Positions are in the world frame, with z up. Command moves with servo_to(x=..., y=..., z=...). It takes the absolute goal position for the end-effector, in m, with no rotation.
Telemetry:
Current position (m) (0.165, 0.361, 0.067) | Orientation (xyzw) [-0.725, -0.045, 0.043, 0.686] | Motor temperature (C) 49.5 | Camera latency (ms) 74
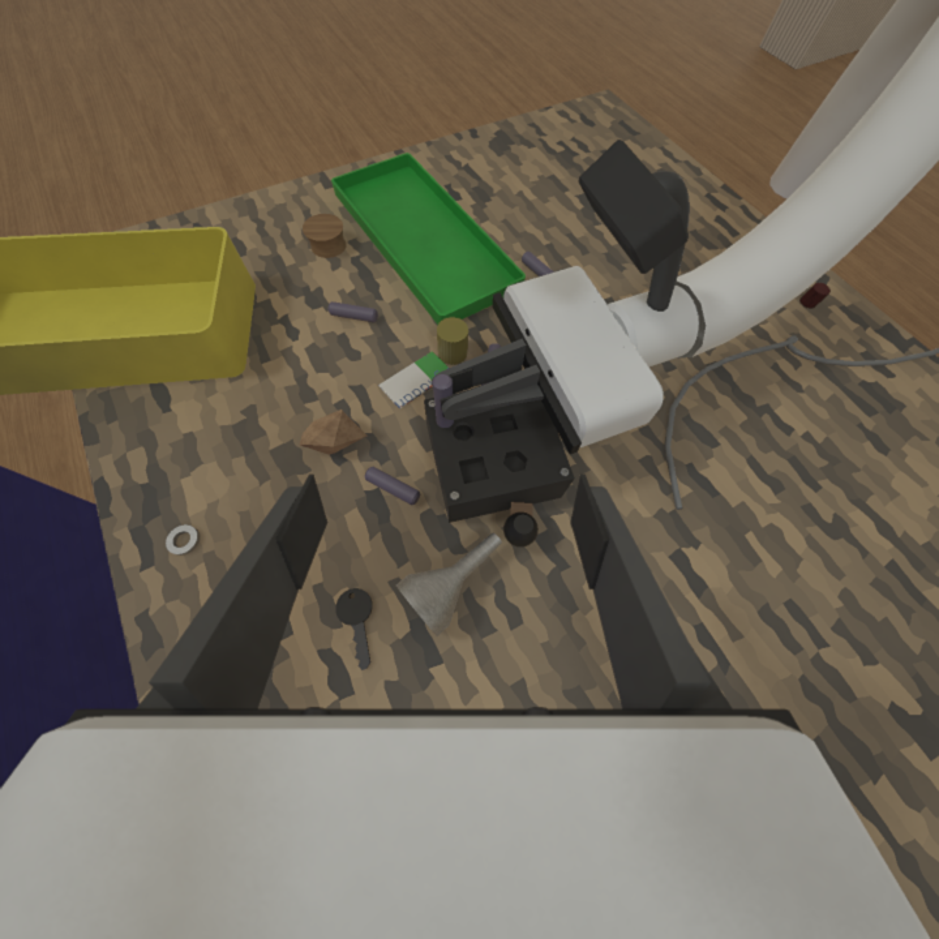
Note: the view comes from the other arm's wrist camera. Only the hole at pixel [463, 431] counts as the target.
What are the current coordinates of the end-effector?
(0.165, 0.361, 0.067)
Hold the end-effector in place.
servo_to(x=0.165, y=0.361, z=0.067)
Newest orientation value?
[-0.725, -0.045, 0.043, 0.686]
